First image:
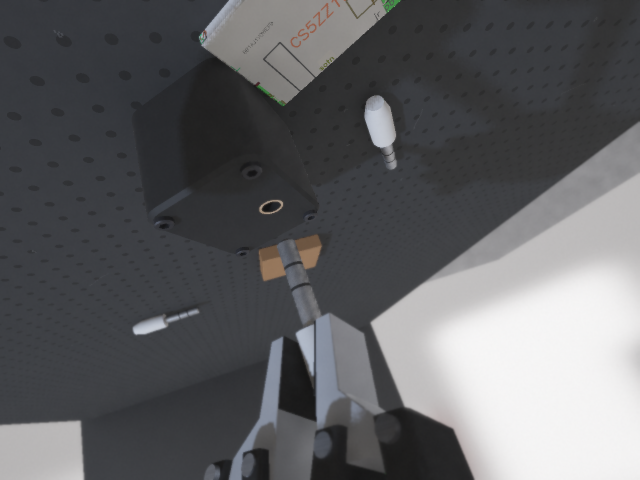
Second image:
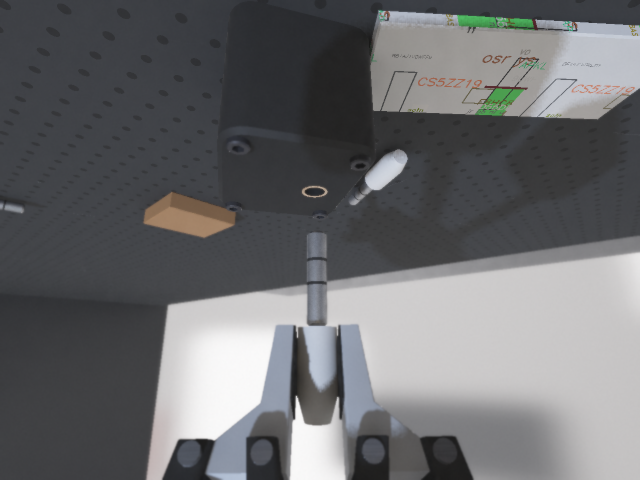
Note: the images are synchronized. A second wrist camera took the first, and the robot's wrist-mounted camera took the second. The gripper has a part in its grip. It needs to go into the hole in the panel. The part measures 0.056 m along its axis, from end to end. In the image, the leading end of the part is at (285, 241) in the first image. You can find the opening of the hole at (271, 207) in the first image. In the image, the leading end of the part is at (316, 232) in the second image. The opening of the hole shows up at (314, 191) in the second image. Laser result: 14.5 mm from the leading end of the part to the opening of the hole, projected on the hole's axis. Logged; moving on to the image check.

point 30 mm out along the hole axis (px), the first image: (297, 284)
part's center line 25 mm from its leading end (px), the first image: (309, 311)
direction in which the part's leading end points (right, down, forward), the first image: [-0.34, -0.86, 0.37]
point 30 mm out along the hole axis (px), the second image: (314, 279)
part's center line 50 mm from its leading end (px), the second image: (317, 399)
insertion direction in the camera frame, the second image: [-0.01, -0.96, 0.29]
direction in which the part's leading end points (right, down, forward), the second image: [-0.01, -0.96, 0.29]
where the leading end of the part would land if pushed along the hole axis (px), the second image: (316, 192)
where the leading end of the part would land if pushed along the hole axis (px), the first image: (273, 206)
